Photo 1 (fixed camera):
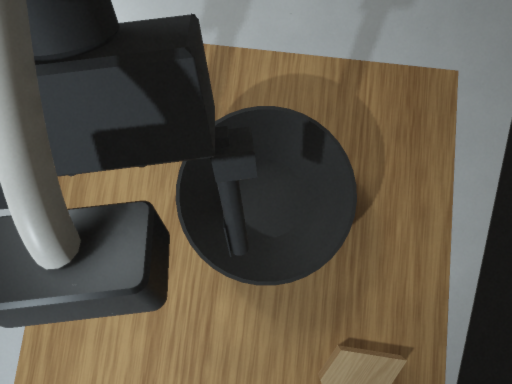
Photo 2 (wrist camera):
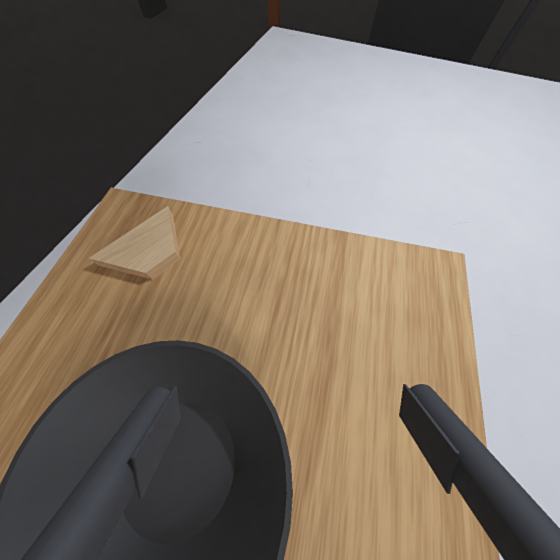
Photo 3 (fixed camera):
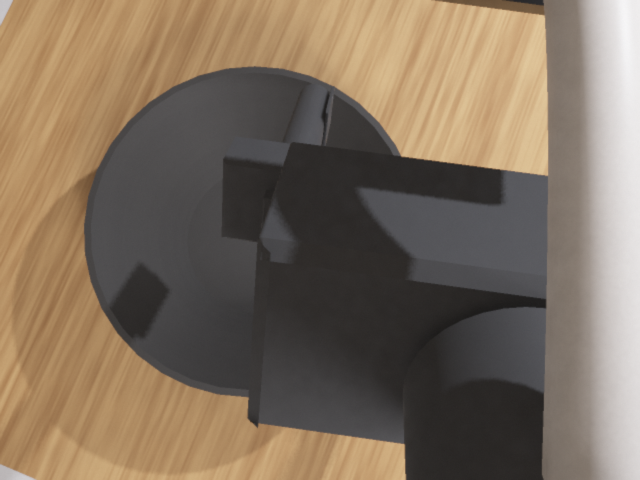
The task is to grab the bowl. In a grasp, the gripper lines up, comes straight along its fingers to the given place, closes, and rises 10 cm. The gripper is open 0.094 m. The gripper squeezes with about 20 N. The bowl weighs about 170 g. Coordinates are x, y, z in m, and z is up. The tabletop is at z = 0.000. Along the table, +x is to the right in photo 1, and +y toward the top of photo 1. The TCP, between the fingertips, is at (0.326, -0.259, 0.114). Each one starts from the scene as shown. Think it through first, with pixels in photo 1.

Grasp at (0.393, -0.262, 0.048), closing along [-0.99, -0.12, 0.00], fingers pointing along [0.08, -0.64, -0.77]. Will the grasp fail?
Open fingertips: (206, 262) and (309, 249)
Their height above the table: 0.048 m
Way in: a finger hits the bowl at (199, 249).
Answer: Yes

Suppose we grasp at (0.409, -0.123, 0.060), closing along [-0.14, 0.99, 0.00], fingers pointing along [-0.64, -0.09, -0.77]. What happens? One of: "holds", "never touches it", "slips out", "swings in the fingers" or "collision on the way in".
Open fingertips: (267, 57) and (282, 153)
Their height above the table: 0.060 m
Way in: clear.
Between the pads: nothing. They close 0.004 m short of it.
Answer: never touches it
